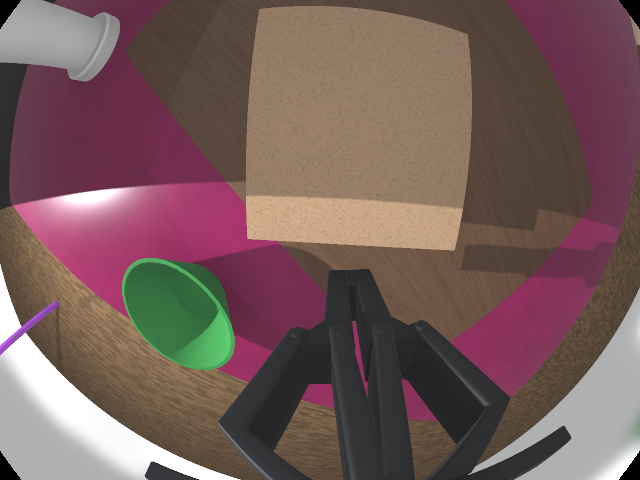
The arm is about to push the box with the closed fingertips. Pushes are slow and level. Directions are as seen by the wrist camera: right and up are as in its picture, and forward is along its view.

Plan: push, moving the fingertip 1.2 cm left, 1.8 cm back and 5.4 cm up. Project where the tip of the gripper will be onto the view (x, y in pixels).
(329, 188)

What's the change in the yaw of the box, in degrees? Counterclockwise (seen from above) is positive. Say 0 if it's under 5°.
-6
